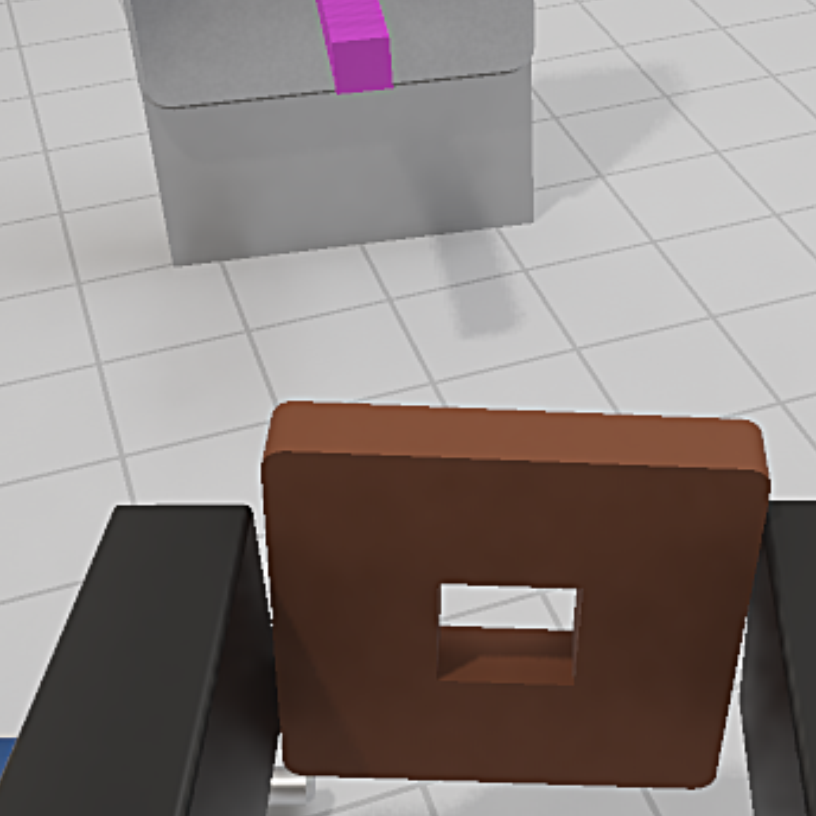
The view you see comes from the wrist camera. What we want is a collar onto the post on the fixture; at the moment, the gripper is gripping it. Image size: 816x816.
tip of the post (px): (362, 65)
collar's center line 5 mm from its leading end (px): (507, 632)
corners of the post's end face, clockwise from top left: (331, 42), (389, 36), (393, 88), (336, 94)
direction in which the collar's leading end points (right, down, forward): [0.00, -0.61, 0.79]
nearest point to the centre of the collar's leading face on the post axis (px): (480, 515)
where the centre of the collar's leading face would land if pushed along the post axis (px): (385, 122)
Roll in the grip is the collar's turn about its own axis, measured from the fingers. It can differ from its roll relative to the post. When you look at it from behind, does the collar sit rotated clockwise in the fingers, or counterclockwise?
clockwise
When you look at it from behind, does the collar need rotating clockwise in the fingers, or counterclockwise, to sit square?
counterclockwise
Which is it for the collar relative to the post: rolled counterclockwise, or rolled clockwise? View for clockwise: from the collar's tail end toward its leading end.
clockwise
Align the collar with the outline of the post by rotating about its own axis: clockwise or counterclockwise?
counterclockwise
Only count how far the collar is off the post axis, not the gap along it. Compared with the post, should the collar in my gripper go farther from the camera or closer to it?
It should go closer to the camera.
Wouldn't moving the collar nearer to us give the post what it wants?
Yes
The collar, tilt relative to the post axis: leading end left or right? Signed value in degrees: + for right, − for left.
12
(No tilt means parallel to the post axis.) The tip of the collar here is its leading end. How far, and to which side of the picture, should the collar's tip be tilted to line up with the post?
12° to the left
